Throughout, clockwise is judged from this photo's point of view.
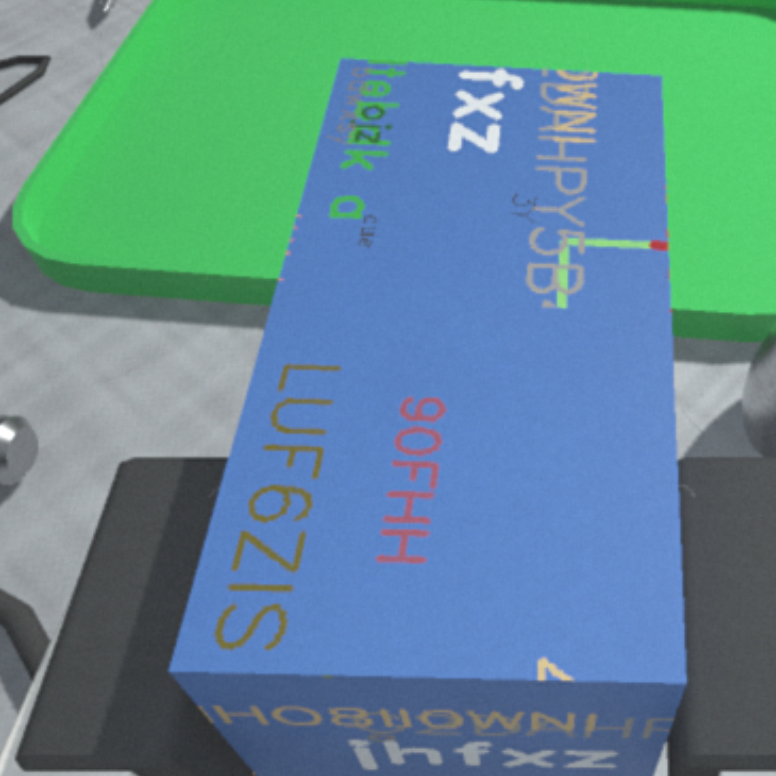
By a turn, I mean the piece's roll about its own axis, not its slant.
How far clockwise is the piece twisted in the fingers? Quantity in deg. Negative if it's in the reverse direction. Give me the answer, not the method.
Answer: 4
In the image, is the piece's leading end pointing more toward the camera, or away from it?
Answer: away
